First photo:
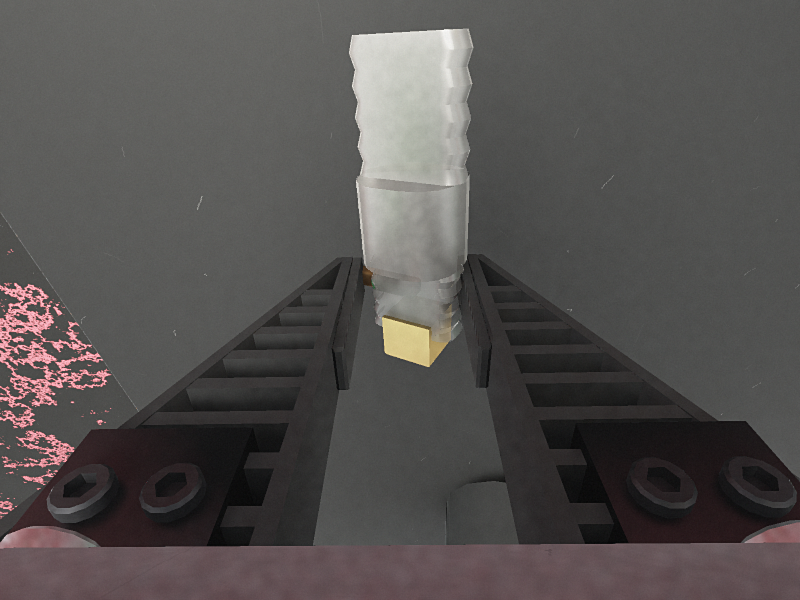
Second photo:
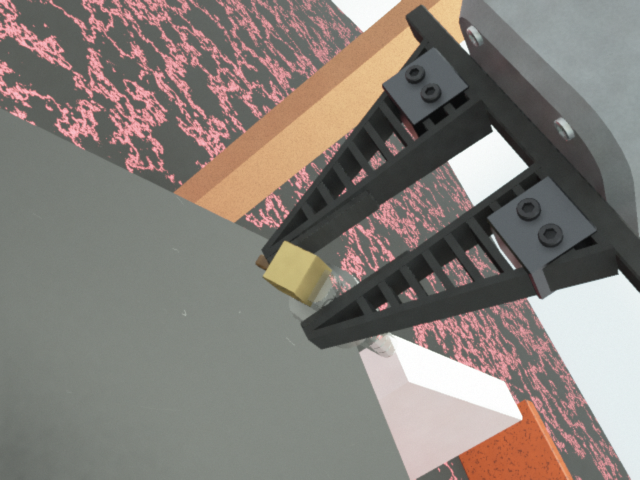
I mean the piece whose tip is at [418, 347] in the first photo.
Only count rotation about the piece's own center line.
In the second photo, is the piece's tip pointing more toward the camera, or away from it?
toward

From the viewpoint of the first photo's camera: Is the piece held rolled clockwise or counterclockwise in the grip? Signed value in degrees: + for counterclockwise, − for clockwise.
-29.0

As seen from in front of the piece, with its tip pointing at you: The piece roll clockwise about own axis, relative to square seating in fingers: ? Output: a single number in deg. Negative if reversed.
-29.0

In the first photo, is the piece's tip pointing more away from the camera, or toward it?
away
